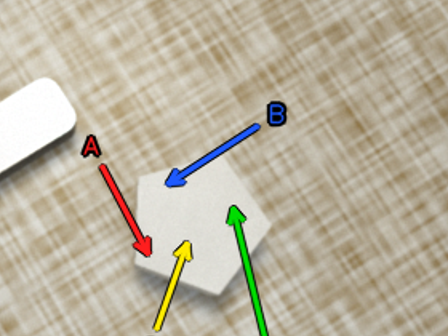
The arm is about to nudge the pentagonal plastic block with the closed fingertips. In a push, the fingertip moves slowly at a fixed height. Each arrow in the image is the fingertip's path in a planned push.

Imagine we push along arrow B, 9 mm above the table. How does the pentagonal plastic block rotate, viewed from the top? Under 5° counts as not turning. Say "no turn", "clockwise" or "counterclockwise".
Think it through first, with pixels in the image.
The push goes from (257, 126) to (168, 183).
In the image, it goes mostly left.
The center of mass is at (193, 225).
The push's line passes above the center of mass.
Pushing left, above the center of mass, turns it counterclockwise.
Answer: counterclockwise
